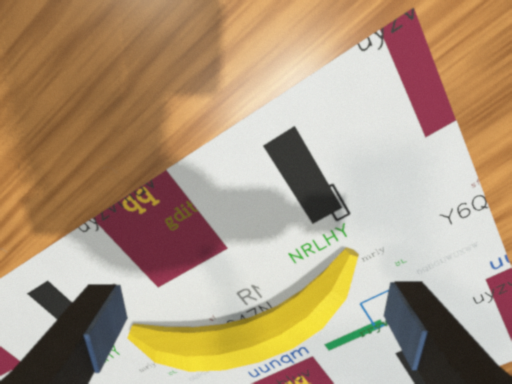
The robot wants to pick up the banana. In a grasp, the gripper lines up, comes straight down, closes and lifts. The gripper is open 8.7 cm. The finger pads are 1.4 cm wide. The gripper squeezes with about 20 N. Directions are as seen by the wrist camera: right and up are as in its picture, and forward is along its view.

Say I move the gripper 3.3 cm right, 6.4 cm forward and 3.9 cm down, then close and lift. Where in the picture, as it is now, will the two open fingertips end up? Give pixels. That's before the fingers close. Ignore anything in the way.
(236, 329) and (394, 327)

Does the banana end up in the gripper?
No

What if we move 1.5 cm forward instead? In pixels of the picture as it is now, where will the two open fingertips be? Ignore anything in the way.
(142, 286) and (368, 284)

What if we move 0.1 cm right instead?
(126, 301) and (388, 298)
